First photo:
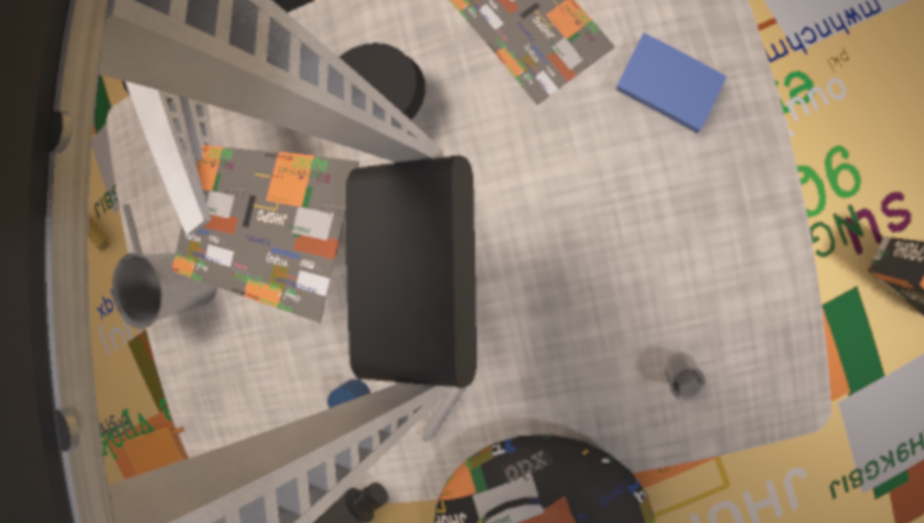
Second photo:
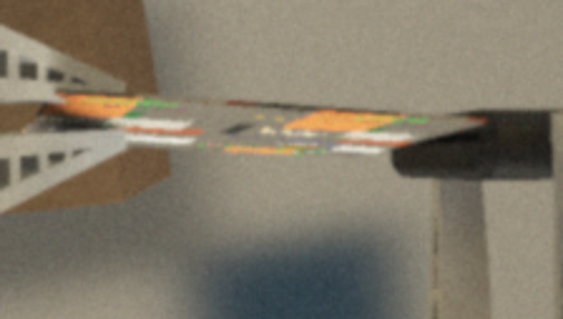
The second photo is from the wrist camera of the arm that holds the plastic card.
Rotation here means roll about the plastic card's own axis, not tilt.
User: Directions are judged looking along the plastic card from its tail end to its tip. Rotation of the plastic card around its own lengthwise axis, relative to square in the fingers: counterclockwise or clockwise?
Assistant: counterclockwise
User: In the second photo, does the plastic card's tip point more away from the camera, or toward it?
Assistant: away
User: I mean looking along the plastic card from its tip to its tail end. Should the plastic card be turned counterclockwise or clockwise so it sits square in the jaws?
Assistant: counterclockwise
